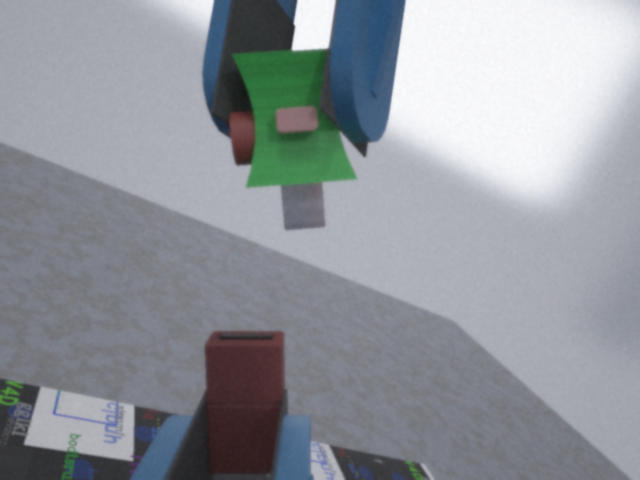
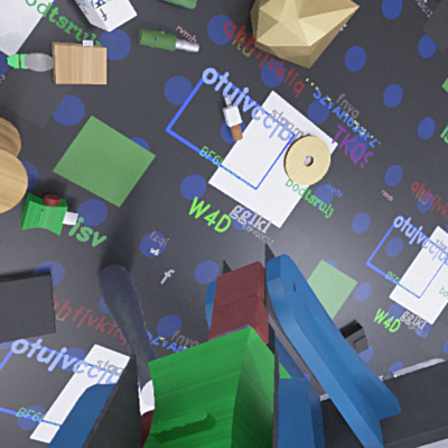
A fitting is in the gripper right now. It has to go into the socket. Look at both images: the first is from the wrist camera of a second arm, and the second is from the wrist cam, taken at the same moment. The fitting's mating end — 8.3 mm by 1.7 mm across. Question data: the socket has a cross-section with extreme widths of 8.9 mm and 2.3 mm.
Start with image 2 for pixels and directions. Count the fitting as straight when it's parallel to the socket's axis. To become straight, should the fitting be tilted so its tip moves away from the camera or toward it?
It should be tilted so its tip moves away from the camera.
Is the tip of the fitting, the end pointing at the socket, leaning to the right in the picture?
Yes
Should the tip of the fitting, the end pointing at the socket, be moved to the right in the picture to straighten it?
No
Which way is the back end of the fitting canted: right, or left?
It's canted left.
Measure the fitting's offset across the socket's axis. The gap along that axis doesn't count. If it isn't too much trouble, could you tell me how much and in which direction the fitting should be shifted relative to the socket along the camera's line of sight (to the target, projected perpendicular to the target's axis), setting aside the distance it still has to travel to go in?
20.4 mm away from the camera
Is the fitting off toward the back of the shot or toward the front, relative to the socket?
Toward the front
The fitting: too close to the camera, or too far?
Too close
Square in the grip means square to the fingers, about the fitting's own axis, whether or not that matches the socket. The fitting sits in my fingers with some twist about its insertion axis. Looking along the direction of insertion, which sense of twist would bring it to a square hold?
Clockwise
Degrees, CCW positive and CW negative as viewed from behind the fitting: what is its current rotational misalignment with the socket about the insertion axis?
3°
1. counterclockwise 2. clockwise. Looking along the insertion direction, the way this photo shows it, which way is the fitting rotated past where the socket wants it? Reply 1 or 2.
1
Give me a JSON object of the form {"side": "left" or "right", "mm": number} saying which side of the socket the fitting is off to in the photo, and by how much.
{"side": "left", "mm": 1.3}
